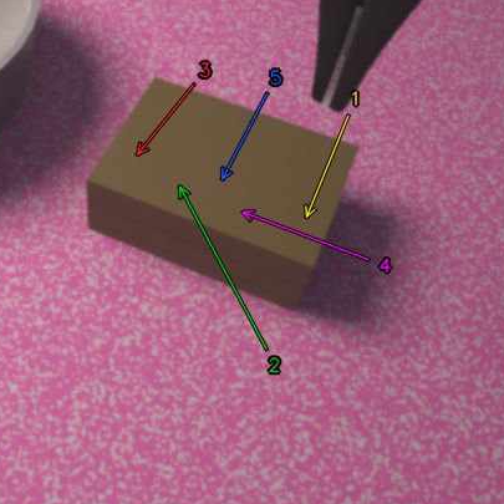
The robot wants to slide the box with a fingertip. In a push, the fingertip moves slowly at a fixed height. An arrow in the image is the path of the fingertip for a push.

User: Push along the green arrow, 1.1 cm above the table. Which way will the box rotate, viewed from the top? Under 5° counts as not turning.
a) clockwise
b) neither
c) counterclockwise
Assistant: a

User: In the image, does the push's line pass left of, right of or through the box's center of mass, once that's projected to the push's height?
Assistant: Left of it

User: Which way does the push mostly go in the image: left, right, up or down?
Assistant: up

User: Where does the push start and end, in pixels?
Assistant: From [266, 349] to [179, 186]
